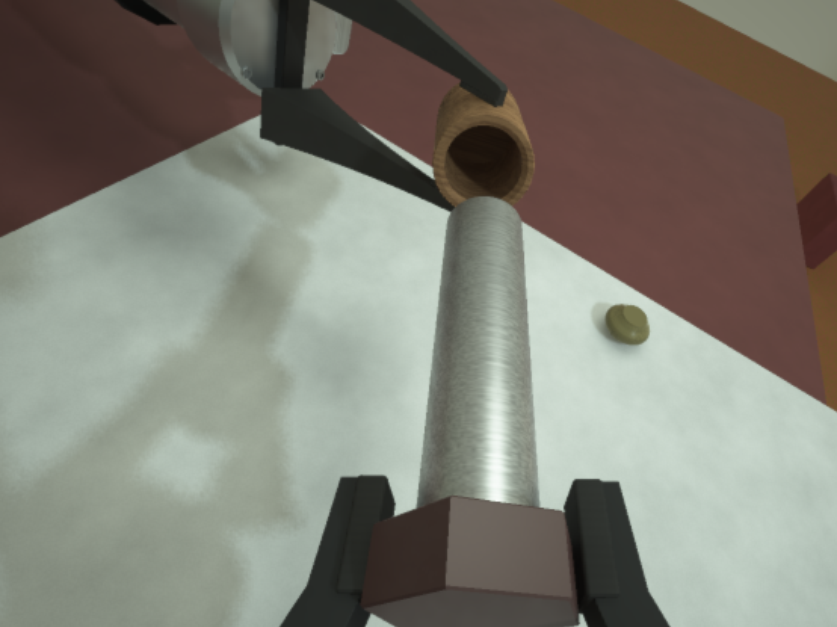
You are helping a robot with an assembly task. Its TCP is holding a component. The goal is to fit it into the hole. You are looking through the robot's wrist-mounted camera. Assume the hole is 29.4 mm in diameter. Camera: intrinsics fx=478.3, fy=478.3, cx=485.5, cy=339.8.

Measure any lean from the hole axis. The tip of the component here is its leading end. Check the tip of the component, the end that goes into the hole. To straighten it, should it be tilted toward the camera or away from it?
Away from it
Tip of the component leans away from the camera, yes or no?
No
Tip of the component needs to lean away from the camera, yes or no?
Yes
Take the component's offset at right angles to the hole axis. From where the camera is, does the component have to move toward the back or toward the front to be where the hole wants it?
front
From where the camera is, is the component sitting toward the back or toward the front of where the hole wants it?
back
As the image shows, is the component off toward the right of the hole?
No
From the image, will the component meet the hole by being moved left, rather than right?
No
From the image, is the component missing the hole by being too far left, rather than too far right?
Yes
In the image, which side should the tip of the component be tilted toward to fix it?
Left
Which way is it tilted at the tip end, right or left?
right
